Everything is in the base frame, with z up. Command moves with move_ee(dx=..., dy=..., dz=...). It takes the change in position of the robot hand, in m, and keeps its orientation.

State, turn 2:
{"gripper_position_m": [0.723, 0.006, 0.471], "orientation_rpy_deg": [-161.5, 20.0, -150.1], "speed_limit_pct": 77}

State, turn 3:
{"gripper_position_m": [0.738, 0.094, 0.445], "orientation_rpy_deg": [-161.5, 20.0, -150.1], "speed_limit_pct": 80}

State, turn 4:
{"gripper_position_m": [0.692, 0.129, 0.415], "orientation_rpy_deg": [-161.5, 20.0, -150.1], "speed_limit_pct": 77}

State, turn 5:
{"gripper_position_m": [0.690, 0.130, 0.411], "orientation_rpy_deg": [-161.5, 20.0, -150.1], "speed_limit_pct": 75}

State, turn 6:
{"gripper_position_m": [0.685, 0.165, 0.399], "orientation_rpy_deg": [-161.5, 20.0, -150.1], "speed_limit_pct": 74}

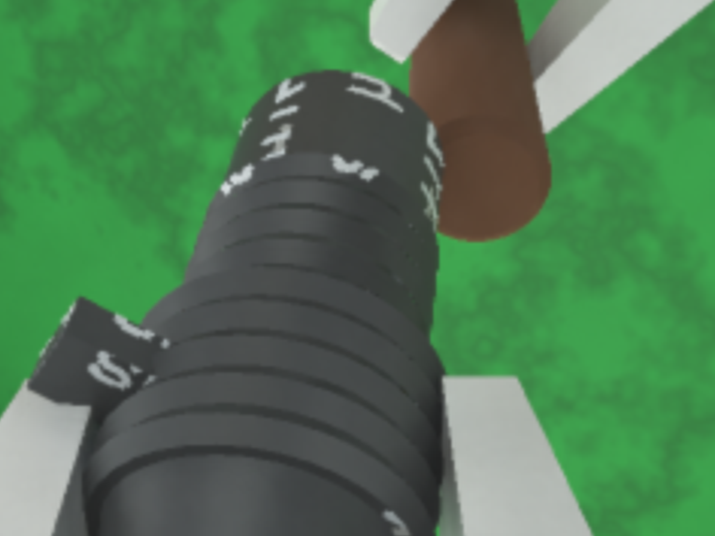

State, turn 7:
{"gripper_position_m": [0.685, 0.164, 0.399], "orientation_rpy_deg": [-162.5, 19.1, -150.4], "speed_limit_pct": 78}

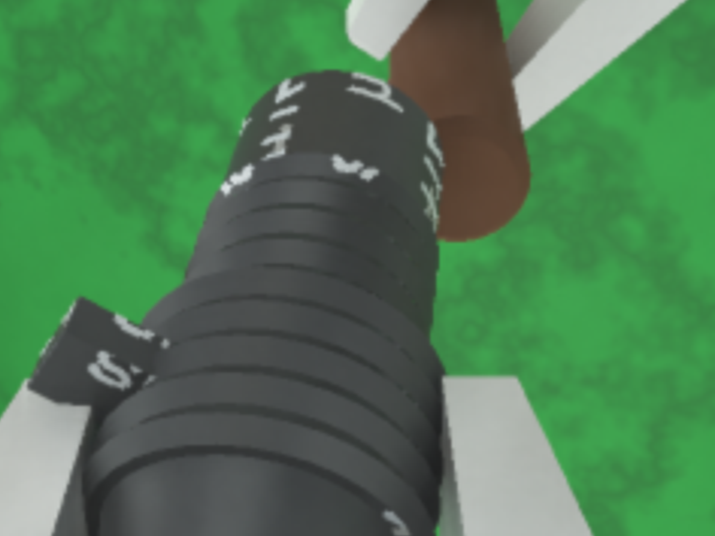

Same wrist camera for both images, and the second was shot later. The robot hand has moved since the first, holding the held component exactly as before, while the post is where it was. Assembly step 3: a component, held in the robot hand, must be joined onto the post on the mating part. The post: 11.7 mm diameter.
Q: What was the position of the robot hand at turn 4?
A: [0.692, 0.129, 0.415]
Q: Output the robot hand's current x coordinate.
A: 0.685
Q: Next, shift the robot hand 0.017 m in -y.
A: move_ee(dx=0.000, dy=-0.017, dz=0.000)
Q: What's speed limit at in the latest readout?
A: 78%
